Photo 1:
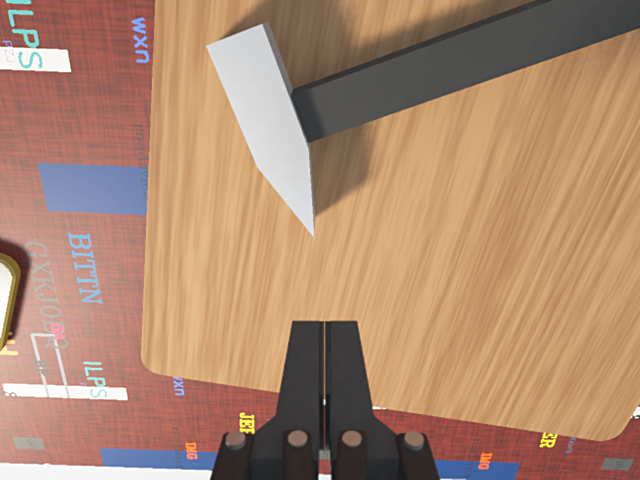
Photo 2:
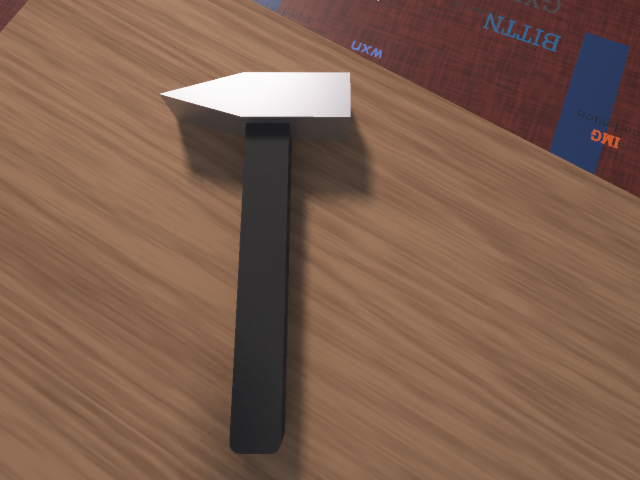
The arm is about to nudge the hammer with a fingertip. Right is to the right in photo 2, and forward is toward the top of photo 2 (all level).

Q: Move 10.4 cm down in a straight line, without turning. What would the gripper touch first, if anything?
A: The hammer
